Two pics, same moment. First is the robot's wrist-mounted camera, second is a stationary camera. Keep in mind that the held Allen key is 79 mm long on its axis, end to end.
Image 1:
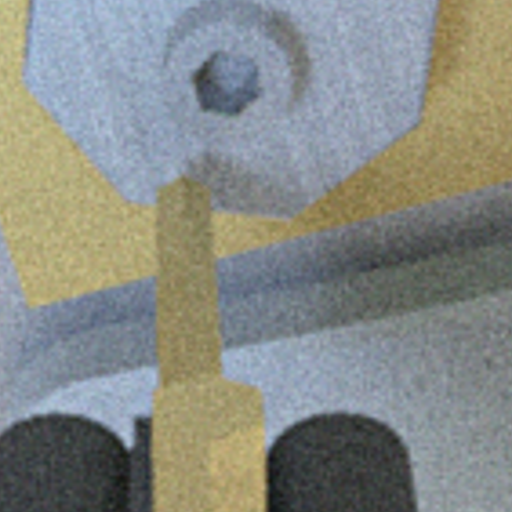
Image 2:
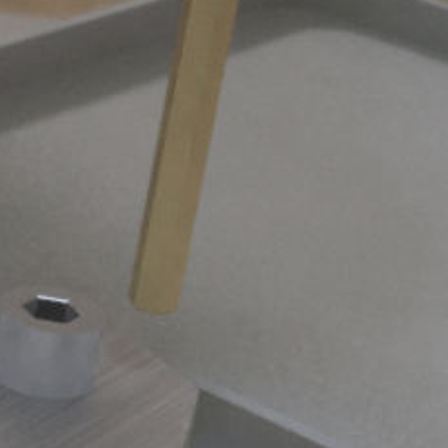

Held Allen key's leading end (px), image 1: [183, 201]
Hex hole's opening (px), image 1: [227, 84]
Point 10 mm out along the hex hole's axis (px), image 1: [229, 129]
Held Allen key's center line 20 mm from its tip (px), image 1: [187, 315]
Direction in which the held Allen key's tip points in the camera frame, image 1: [-0.02, -0.27, 0.96]
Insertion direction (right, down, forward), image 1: [0.00, -0.25, 0.97]
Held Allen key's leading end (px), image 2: [152, 305]
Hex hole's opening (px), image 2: [51, 309]
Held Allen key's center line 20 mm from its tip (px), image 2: [186, 127]
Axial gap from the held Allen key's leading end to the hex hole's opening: 0.2 mm
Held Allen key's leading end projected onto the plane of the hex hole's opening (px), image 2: [151, 307]
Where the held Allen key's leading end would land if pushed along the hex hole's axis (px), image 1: [183, 200]

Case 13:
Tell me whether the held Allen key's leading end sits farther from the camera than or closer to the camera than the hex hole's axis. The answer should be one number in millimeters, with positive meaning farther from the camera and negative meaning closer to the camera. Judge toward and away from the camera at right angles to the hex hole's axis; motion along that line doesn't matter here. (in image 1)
+10.5

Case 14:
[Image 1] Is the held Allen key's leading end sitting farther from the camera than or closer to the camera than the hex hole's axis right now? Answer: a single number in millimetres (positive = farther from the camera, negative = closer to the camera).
+10.5

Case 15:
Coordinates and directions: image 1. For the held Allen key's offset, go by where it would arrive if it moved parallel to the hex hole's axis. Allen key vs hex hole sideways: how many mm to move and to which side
4.0 mm, right

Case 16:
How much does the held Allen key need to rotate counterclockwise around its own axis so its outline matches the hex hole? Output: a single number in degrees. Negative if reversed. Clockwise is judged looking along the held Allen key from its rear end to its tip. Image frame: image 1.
+15.9

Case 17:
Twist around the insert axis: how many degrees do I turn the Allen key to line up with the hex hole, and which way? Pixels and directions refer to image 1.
15.9°, counterclockwise

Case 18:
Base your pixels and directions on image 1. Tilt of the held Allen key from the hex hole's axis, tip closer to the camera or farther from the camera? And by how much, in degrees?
1.2° closer

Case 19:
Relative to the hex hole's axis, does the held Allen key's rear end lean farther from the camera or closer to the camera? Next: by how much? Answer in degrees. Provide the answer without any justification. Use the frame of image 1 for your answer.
1.2° farther
